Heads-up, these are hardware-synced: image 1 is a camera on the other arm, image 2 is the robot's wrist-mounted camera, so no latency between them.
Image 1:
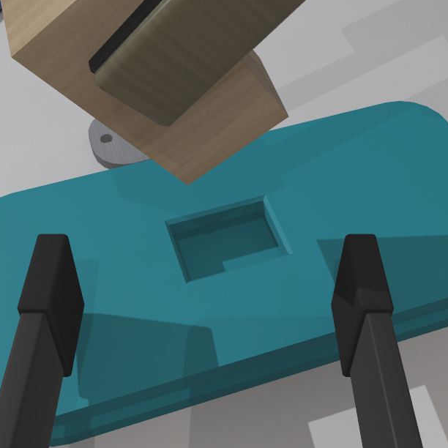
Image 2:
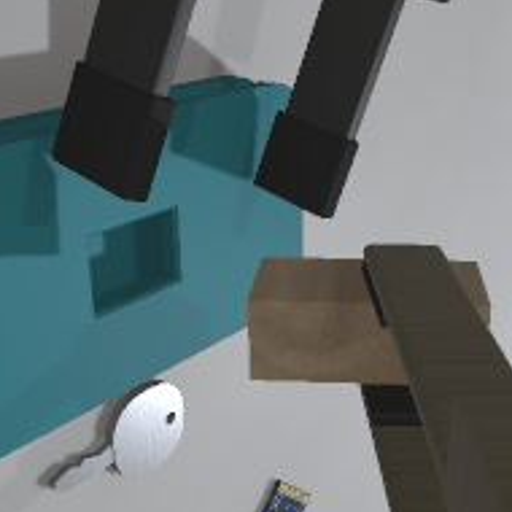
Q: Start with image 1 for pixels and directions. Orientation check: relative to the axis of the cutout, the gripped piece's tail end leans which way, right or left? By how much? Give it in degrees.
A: left, 31 degrees

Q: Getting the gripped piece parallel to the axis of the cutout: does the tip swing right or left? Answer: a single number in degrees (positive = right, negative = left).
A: -31
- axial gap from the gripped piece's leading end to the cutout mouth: 36.1 mm
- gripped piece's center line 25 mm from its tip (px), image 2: [376, 318]
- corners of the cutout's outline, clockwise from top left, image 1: [168, 222], [263, 198], [288, 251], [188, 279]
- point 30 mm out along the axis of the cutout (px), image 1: [227, 152]

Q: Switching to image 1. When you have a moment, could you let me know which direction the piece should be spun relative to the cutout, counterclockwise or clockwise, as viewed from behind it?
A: Counterclockwise

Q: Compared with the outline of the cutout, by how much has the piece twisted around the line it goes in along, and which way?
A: Clockwise, 2°.
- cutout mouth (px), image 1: [227, 237]

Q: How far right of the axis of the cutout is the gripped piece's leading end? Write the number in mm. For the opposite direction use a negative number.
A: -0.7

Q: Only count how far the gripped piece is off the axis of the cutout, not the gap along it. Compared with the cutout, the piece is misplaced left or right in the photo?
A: Left
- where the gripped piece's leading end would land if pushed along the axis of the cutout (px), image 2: [137, 272]
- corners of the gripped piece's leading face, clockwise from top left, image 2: [262, 256], [264, 328], [249, 380], [247, 300]
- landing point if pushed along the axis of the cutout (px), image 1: [224, 227]
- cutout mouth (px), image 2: [137, 260]
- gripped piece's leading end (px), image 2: [256, 315]

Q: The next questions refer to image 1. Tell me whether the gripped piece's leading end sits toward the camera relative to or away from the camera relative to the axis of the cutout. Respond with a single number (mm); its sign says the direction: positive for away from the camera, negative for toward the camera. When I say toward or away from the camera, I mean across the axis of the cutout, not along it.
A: 2.9
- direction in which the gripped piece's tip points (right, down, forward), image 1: [0.52, 0.30, 0.80]
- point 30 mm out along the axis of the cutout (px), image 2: [235, 294]

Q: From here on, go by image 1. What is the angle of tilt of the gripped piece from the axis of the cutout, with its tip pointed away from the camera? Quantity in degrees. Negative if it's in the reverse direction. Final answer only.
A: 13

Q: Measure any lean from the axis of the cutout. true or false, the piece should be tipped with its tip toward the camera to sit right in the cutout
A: true
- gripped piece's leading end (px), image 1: [224, 121]
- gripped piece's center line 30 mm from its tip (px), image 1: [132, 34]

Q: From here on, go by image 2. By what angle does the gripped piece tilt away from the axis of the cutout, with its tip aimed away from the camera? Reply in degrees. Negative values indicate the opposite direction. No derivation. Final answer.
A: -28

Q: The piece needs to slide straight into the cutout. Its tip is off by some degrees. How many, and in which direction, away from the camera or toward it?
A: 28 degrees, toward the camera.
